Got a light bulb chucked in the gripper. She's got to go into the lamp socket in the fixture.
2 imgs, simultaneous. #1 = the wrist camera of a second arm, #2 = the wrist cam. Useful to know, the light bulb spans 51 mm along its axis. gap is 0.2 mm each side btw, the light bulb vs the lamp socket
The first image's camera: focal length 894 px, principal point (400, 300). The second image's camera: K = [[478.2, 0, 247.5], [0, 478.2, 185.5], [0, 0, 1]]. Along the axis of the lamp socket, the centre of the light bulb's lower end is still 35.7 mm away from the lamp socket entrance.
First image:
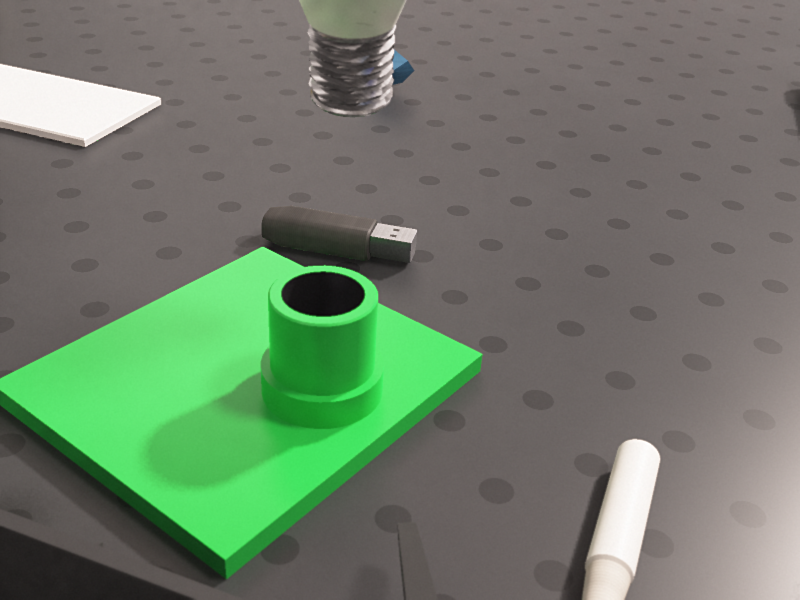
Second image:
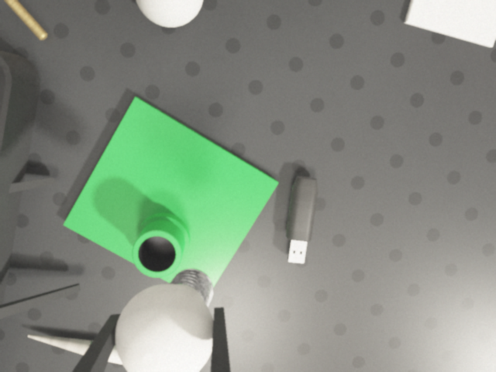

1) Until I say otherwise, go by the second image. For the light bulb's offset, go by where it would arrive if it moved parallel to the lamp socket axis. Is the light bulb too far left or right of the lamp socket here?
right
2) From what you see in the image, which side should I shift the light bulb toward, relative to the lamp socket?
The left
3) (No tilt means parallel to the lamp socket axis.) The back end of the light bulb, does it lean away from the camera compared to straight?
Yes
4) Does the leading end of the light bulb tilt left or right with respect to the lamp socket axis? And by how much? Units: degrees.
right, 9°
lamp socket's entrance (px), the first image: (323, 293)
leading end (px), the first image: (351, 96)
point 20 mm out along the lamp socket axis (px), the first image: (324, 207)
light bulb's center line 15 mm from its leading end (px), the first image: (351, 27)
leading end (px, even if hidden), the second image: (192, 287)
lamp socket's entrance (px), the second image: (157, 254)
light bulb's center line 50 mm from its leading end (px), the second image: (151, 357)
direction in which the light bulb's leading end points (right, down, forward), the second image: [0.12, -0.19, 0.97]
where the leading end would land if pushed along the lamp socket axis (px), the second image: (197, 257)
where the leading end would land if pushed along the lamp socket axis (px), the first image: (347, 249)
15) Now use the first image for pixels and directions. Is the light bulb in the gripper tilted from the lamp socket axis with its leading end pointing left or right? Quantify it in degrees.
right, 1°
